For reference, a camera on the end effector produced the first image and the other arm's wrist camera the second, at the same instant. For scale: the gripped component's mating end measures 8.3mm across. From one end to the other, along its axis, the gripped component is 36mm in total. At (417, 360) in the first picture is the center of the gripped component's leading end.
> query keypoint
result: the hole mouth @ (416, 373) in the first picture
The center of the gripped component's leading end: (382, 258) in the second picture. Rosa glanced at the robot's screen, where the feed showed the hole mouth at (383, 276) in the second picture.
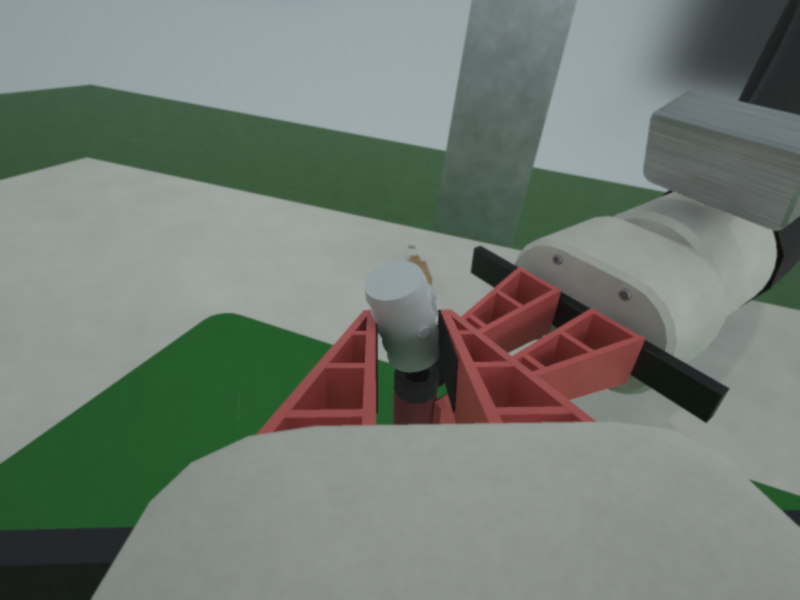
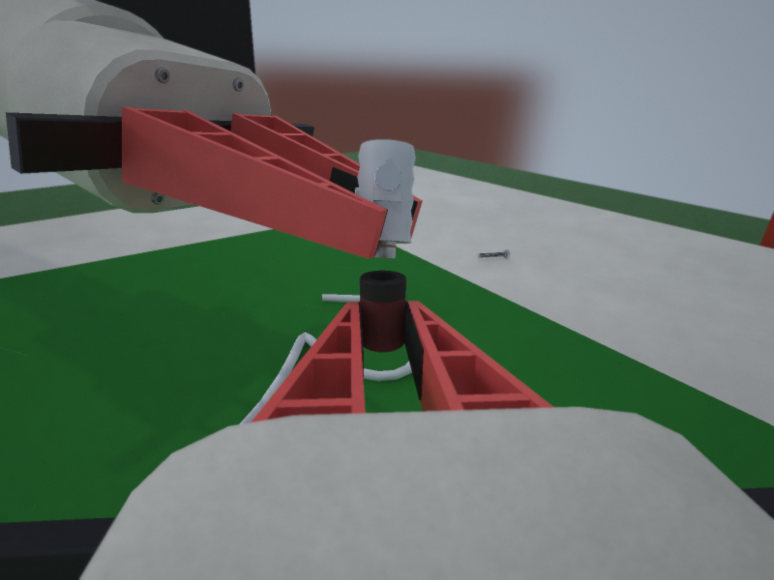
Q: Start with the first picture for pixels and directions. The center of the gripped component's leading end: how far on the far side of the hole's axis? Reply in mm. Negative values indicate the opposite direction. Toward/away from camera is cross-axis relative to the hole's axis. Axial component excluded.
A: -0.3
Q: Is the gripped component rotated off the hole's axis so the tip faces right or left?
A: right
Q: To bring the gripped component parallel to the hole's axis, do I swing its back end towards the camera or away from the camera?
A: away
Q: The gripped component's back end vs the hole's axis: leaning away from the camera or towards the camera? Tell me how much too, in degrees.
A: towards, 8 degrees
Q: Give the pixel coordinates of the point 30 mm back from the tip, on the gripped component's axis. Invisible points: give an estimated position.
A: (397, 294)
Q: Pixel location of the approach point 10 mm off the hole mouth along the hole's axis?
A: (418, 350)
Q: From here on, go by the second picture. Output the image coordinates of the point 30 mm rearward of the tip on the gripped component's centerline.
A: (386, 164)
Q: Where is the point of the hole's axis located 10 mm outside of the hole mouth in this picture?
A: (383, 246)
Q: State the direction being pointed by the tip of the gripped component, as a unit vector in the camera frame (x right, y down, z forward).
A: [-0.04, 1.00, 0.05]
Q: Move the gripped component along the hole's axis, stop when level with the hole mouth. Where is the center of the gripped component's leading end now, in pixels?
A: (382, 276)
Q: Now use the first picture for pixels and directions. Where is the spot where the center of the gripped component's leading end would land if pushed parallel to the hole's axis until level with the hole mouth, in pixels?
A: (416, 373)
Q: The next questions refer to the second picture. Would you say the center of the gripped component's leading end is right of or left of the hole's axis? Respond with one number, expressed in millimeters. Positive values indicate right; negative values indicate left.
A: -0.2
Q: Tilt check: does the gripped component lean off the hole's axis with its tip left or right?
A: left
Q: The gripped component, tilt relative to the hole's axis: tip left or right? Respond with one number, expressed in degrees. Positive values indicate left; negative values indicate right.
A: 2
